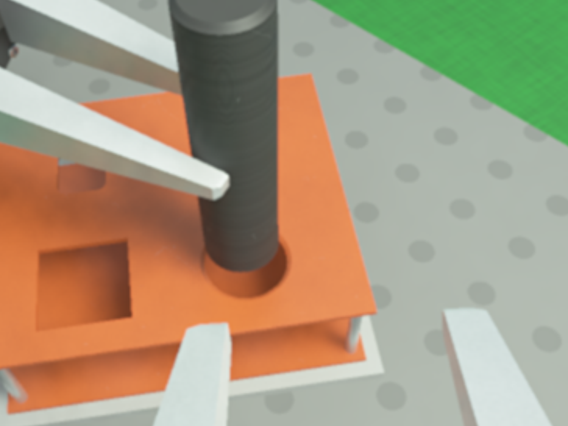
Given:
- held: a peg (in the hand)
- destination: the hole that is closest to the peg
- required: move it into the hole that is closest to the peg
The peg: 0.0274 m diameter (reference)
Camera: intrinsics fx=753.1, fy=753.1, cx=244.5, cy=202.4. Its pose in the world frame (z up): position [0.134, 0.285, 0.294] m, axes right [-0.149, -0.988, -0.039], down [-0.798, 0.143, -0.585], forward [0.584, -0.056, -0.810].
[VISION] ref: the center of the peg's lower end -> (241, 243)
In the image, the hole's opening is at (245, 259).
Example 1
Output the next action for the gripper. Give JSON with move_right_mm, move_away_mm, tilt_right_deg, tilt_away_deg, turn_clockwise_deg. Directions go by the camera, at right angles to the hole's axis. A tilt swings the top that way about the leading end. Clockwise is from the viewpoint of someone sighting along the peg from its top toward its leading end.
{"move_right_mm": 1.0, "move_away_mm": -0.6, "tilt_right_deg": 0, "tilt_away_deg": 0, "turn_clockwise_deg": 0}
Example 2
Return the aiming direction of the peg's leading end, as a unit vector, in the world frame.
[0.00, 0.00, -1.00]
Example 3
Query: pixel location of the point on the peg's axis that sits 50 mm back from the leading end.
(235, 157)
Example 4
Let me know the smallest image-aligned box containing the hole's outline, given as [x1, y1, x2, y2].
[204, 225, 287, 296]
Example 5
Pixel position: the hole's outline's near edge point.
(248, 296)
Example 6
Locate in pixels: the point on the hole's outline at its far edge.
(243, 225)
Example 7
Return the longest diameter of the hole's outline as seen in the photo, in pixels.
83 px
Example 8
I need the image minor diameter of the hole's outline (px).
71 px
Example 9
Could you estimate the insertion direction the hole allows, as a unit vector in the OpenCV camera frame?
[0.04, 0.58, 0.81]
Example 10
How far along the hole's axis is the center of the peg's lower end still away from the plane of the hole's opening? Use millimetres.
10.8 mm
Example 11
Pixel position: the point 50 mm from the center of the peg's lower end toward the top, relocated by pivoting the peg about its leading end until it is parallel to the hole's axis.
(235, 157)
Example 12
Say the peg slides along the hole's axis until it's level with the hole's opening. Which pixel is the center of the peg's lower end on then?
(243, 258)
